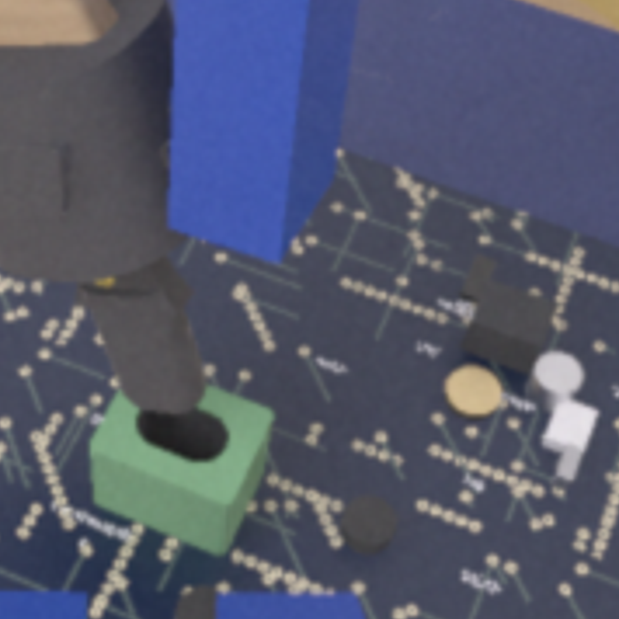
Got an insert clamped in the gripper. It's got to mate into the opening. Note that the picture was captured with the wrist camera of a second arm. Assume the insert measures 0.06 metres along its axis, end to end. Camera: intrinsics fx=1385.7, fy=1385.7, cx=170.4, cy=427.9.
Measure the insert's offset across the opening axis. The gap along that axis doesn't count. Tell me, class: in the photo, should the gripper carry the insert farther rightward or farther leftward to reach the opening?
It should carry it farther rightward.
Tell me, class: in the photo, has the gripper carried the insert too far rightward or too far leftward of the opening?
It has carried it too far leftward.
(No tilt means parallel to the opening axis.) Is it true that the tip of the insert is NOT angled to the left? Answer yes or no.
yes
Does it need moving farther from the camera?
Yes.
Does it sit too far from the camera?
No.
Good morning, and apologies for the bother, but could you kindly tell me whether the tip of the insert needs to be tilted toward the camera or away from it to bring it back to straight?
Away
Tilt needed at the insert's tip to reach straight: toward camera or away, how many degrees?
Away, 20°
